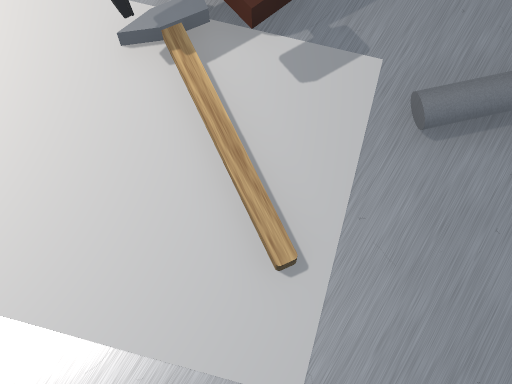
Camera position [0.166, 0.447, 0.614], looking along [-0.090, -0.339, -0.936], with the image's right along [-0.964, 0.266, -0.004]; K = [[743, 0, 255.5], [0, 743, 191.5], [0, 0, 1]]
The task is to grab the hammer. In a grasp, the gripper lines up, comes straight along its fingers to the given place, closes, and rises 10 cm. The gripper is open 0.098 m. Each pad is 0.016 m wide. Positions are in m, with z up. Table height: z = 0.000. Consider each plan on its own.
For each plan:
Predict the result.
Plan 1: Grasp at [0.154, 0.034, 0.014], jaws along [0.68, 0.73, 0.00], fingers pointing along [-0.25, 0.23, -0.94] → It's held firmly, and lifts cleanly.
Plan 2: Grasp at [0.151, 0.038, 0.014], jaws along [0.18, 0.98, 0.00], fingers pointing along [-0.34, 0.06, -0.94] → It's held firmly, and lifts cleanly.
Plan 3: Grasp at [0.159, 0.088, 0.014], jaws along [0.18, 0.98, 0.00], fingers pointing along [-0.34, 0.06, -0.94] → A finger hits the hammer on the way in.
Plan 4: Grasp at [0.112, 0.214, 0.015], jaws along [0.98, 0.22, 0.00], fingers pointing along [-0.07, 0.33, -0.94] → It swings in the fingers, since they grip too far from its center of mass.
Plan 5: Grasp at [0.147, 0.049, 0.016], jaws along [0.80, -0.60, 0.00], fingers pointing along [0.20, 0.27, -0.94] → It slips out of the fingers as they lift.
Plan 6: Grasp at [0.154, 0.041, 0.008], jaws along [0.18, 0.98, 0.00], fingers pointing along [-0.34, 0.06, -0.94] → It's held firmly, and lifts cleanly.
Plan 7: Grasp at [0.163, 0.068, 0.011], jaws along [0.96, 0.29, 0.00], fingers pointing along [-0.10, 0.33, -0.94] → A finger hits the hammer on the way in.
